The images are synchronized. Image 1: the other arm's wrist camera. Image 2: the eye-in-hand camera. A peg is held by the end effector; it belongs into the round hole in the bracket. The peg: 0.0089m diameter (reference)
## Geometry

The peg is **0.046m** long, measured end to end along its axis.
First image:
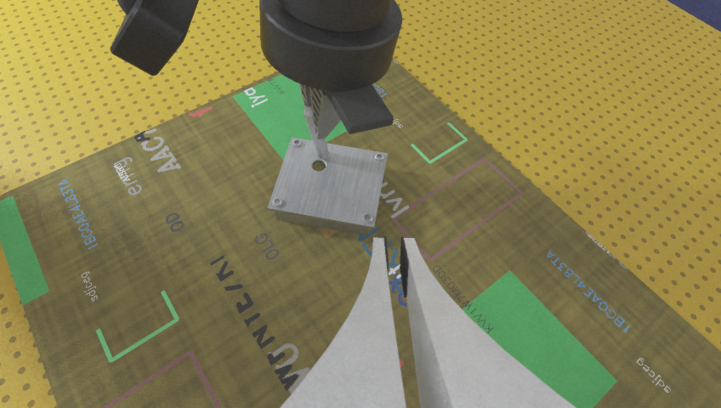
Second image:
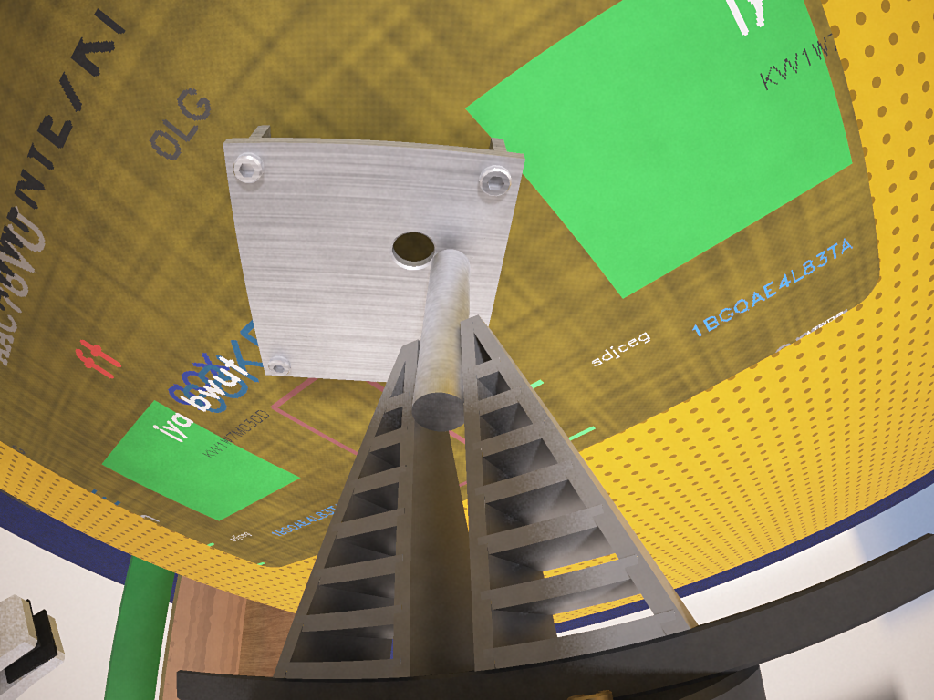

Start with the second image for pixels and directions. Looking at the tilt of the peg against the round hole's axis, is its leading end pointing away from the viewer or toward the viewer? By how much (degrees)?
away, 7 deg
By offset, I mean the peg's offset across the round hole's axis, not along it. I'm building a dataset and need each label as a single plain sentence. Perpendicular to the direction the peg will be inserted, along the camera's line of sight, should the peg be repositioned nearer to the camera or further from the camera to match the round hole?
It should be repositioned nearer to the camera.
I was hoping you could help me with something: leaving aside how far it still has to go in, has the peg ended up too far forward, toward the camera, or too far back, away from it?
back
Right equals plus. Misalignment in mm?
8.5 mm
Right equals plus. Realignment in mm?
-8.5 mm
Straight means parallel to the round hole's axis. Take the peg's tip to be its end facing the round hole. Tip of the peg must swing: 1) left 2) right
1
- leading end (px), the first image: (322, 153)
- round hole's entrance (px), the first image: (318, 165)
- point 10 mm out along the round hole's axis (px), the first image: (318, 156)
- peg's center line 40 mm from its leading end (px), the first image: (312, 117)
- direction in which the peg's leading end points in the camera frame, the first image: [0.09, 0.46, 0.88]
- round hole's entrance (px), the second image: (413, 251)
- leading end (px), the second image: (450, 266)
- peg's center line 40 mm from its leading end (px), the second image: (441, 387)
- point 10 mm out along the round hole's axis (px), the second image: (411, 278)
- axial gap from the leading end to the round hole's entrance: 0.0035 m
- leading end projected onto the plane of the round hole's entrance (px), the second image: (450, 257)
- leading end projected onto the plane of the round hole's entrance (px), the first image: (323, 156)
